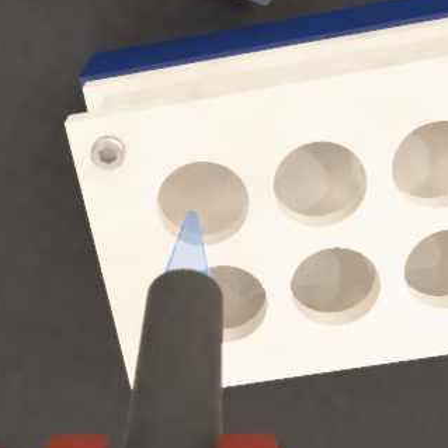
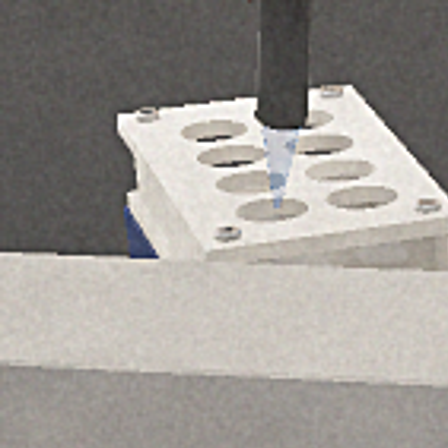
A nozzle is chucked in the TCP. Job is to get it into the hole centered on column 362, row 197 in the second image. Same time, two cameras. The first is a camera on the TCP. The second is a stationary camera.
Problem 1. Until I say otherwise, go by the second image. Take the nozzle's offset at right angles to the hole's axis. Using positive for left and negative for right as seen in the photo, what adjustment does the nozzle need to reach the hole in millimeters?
-16.5 mm

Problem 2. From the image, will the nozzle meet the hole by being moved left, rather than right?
No

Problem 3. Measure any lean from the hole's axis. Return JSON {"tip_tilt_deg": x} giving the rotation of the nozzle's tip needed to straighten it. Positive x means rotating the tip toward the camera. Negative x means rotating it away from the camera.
{"tip_tilt_deg": 2}

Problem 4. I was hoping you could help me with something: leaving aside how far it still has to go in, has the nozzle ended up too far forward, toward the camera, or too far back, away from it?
forward

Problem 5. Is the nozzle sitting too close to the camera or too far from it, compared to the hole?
Too close

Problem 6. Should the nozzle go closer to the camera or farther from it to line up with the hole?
Farther

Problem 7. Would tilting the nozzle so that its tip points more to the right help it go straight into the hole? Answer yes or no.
yes

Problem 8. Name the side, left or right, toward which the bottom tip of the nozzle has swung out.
left

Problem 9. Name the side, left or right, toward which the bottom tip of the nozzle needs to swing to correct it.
right
